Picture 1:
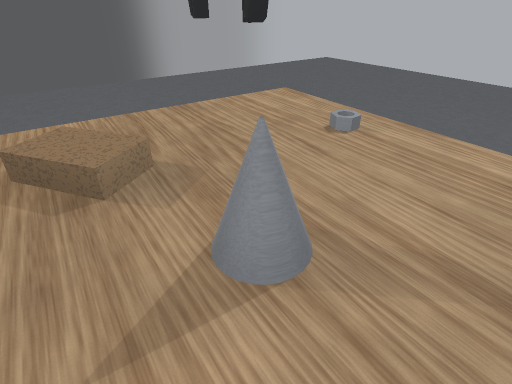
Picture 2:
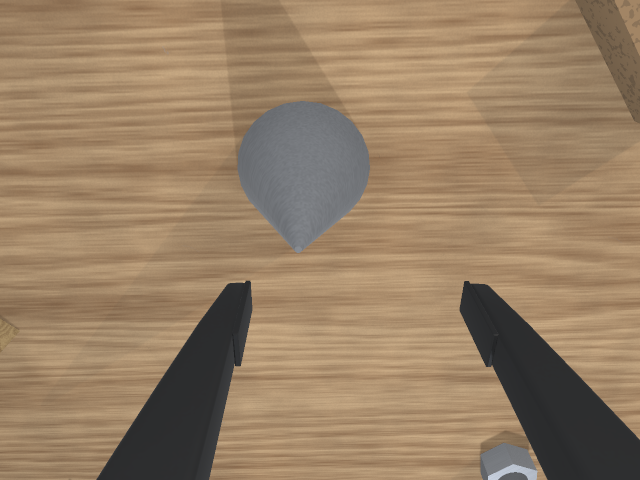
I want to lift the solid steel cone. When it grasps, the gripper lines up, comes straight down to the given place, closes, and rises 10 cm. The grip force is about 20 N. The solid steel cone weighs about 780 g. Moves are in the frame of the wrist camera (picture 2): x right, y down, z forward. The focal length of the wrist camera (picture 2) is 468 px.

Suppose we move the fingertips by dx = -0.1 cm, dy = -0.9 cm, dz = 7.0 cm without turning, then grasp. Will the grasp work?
No

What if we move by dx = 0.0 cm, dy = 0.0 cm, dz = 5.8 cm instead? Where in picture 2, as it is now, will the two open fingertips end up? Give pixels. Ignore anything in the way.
(274, 276) and (412, 276)

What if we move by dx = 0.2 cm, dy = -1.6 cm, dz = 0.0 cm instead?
(260, 228) and (470, 229)
